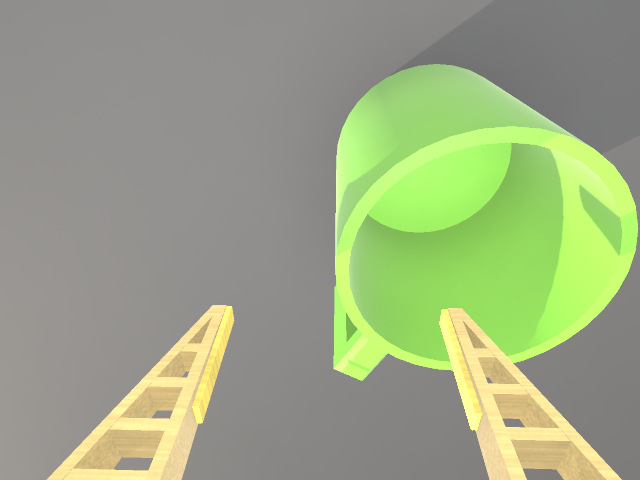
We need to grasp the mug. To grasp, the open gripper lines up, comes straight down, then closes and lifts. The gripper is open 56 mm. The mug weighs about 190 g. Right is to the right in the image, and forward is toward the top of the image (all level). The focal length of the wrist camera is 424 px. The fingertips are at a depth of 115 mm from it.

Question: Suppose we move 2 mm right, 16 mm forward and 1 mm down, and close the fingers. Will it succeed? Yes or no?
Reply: No

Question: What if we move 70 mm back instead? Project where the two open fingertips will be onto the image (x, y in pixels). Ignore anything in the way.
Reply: [254, 462] and [411, 466]

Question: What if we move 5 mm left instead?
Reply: [216, 312] and [422, 315]

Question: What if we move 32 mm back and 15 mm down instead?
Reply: [252, 357] and [417, 360]
